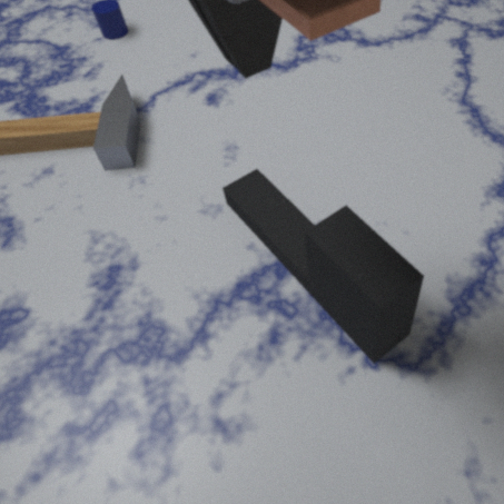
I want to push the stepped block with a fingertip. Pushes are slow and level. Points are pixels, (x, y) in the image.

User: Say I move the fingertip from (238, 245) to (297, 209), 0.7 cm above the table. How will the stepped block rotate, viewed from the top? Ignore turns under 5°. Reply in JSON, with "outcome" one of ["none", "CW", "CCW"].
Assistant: {"outcome": "CW"}
